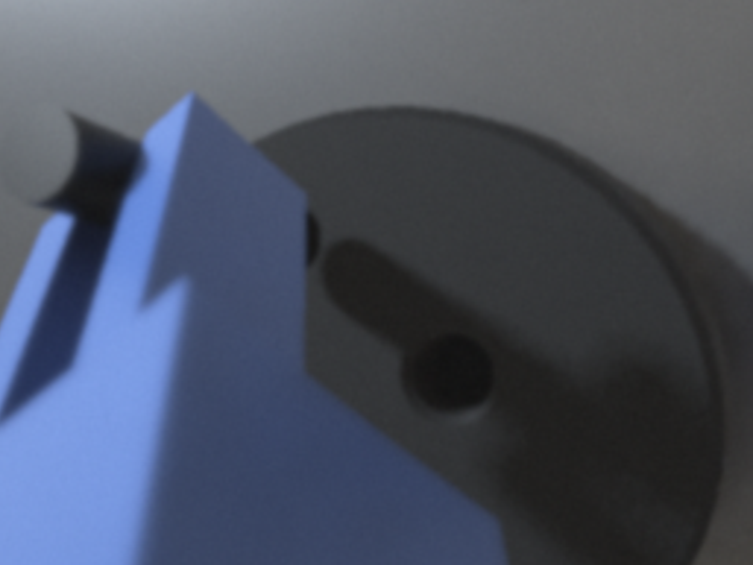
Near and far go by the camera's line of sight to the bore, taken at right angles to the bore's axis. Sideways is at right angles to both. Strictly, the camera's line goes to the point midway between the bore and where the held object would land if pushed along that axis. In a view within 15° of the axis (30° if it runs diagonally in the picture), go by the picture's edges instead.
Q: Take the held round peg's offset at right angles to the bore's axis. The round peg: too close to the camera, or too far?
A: Too far
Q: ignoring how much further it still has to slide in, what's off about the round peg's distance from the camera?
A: it's too far
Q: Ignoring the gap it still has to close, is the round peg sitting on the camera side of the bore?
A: No
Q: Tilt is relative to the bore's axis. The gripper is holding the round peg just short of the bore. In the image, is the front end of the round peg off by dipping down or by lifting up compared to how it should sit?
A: down
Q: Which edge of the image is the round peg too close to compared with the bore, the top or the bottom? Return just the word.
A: top
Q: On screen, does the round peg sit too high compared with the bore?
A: Yes
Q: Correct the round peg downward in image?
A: Yes
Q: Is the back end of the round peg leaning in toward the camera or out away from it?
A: away
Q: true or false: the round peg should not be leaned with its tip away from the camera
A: false
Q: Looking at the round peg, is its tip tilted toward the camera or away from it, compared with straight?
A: toward
